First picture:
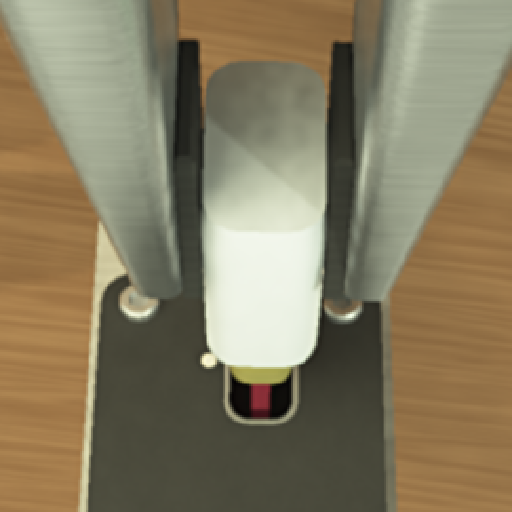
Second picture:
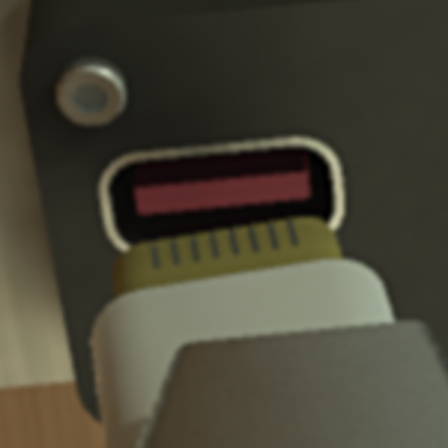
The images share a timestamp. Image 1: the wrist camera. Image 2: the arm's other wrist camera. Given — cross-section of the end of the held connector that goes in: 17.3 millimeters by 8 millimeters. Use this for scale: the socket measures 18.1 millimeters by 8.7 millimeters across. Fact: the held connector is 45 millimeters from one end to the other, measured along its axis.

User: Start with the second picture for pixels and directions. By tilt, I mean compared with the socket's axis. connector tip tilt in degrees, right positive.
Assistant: -7
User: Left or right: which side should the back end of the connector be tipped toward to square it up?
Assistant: Left
